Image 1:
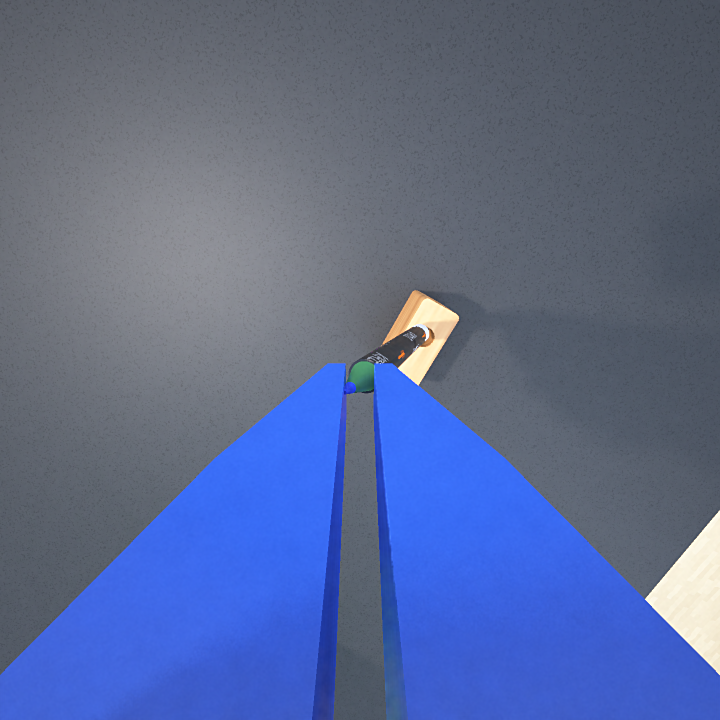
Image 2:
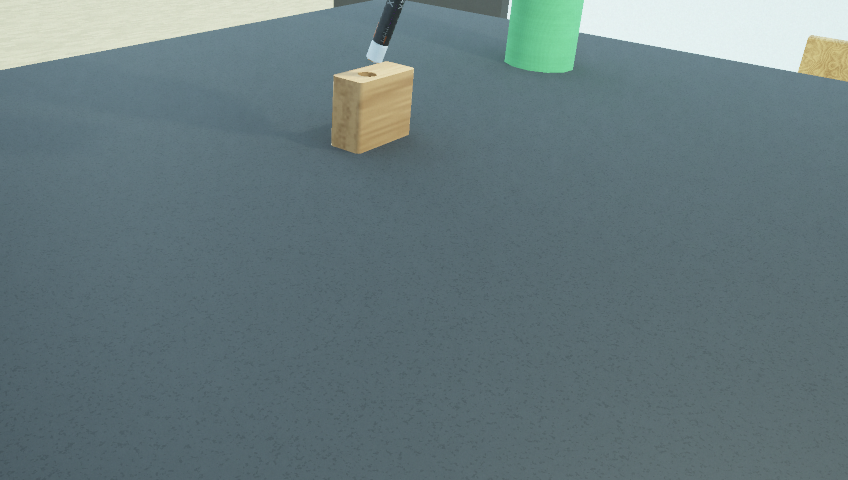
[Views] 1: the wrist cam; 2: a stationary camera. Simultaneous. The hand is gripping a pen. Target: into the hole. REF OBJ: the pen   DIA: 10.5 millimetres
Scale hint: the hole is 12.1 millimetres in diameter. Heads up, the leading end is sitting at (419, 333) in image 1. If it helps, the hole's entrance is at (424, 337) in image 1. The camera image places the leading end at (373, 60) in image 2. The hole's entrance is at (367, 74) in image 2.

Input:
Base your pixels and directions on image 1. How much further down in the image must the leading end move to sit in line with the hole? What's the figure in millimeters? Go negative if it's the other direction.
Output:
5

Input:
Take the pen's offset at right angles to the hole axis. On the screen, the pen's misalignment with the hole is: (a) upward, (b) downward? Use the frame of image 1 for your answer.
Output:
(a) upward

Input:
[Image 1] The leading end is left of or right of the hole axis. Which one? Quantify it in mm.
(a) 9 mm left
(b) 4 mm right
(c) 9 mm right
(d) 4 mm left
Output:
d

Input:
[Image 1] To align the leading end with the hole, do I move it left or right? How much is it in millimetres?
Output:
4 mm right

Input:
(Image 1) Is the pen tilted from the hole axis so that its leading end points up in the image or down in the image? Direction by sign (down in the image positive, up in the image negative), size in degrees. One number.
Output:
5

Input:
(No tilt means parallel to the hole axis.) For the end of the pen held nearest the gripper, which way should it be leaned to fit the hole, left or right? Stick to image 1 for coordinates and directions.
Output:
right

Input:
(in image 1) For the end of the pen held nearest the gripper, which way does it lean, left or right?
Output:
left
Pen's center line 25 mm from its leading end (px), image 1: (412, 339)
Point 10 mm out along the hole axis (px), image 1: (426, 341)
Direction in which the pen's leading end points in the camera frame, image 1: [0.30, -0.18, 0.94]
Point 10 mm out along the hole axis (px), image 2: (368, 58)
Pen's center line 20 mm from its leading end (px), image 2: (384, 30)
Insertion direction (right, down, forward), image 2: [-0.08, 0.90, 0.44]
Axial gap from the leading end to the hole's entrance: 10 mm
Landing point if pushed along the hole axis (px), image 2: (372, 76)
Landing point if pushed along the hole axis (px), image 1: (417, 329)

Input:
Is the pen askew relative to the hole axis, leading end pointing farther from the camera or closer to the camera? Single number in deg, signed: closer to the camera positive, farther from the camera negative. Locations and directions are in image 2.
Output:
-8

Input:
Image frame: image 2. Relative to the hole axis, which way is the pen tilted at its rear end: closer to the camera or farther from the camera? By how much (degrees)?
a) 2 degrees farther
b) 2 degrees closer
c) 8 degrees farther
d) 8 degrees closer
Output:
d
